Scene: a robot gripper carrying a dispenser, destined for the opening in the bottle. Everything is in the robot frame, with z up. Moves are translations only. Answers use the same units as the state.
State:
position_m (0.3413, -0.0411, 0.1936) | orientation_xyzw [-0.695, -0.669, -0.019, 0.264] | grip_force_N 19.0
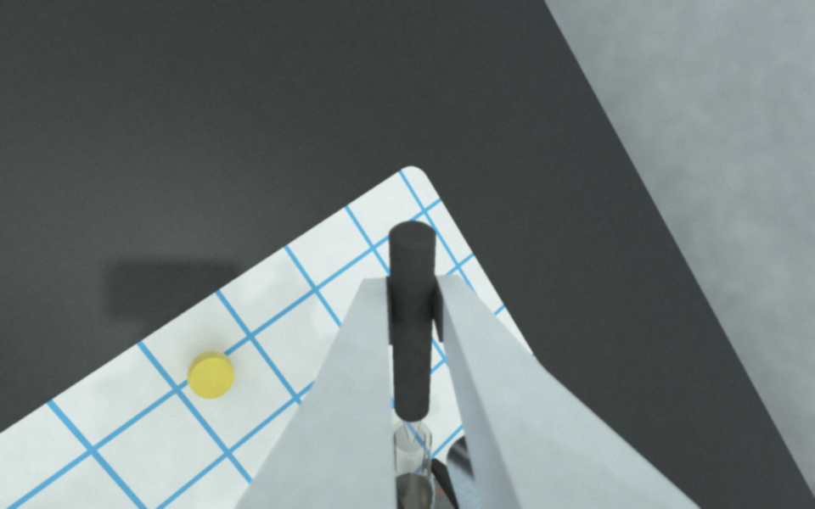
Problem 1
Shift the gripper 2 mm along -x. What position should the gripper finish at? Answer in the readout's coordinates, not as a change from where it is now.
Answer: (0.3393, -0.0411, 0.1936)
